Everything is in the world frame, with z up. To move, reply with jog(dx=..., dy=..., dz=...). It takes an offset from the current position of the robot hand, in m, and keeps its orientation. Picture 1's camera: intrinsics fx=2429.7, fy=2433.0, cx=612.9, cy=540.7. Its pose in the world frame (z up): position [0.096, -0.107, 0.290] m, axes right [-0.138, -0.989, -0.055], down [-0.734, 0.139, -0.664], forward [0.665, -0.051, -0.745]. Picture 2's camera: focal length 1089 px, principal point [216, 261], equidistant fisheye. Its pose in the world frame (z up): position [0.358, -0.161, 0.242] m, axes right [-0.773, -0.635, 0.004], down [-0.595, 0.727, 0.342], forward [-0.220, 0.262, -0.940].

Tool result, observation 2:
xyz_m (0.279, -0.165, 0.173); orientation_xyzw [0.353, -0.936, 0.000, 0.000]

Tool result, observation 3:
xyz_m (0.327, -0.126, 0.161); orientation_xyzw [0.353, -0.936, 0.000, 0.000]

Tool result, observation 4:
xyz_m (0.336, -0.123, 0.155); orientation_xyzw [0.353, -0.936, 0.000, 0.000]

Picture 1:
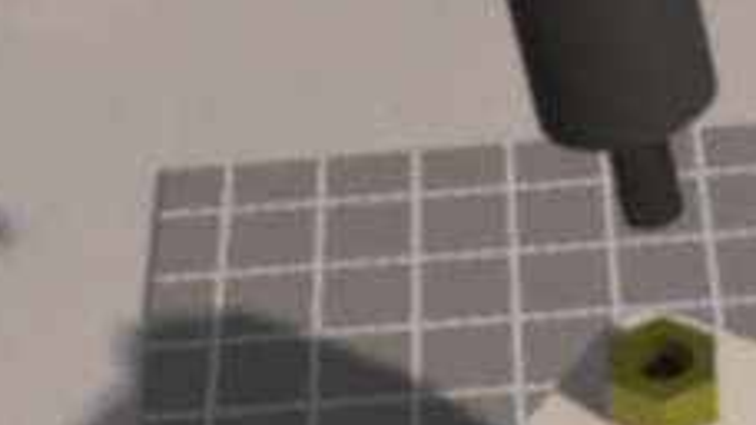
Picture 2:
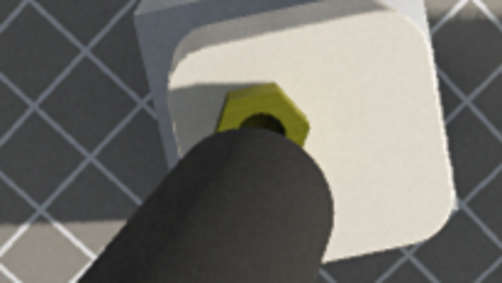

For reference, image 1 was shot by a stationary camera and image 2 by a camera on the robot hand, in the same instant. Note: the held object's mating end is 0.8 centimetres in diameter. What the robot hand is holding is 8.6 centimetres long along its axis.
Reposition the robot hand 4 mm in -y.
jog(dx=0.000, dy=-0.004, dz=0.000)
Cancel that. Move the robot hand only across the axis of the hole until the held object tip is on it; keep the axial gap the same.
jog(dx=0.000, dy=0.000, dz=0.000)
